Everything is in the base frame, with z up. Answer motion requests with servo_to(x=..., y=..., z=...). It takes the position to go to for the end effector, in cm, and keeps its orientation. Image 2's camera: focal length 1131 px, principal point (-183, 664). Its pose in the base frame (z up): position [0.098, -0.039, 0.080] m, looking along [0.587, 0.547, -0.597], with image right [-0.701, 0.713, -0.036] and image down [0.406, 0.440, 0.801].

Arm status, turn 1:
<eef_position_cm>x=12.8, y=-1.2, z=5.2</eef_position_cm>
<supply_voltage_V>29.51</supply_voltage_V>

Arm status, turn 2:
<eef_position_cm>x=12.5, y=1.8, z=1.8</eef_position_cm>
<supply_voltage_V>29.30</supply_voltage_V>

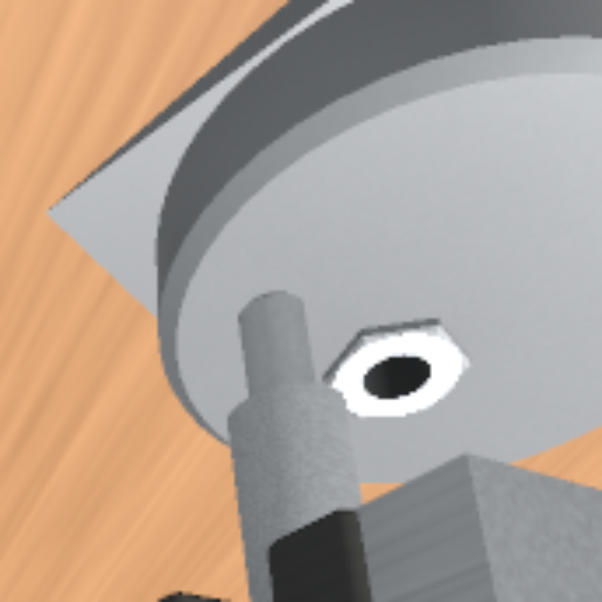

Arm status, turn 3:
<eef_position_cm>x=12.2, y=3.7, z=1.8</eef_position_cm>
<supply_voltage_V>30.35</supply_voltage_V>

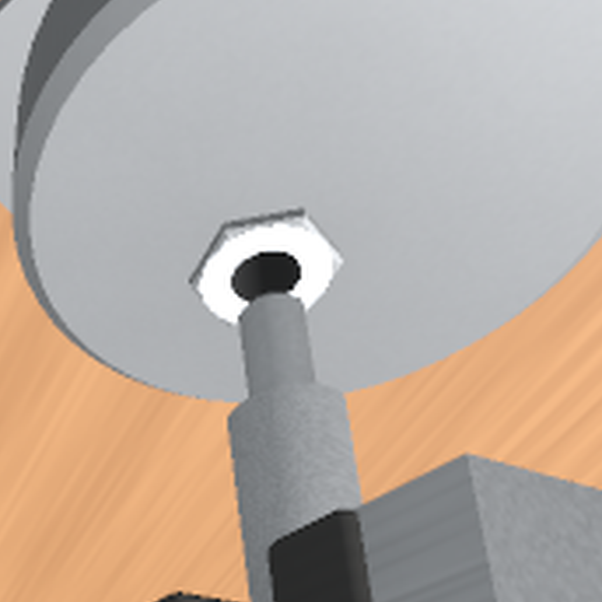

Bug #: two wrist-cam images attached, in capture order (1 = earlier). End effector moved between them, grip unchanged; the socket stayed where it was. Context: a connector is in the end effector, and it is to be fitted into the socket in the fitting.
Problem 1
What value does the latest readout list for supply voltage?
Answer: 30.35 V
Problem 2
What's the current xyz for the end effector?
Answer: x=12.2, y=3.7, z=1.8
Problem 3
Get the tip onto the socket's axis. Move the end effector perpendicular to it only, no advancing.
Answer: servo_to(x=12.2, y=3.7, z=1.8)
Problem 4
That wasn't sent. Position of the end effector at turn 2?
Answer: x=12.5, y=1.8, z=1.8
